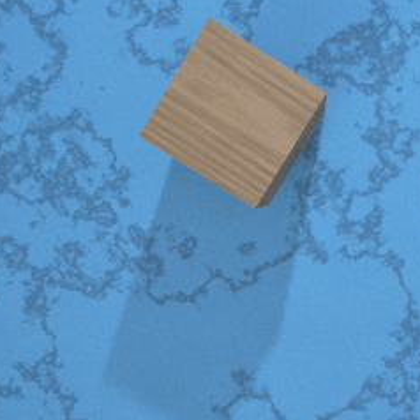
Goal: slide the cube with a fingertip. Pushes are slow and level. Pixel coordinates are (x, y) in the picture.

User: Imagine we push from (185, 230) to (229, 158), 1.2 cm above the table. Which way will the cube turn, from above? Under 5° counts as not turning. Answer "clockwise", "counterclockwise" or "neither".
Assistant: neither

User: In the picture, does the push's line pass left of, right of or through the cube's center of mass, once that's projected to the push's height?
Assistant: Through it

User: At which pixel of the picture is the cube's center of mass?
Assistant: (242, 123)

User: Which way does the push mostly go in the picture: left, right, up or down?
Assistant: up
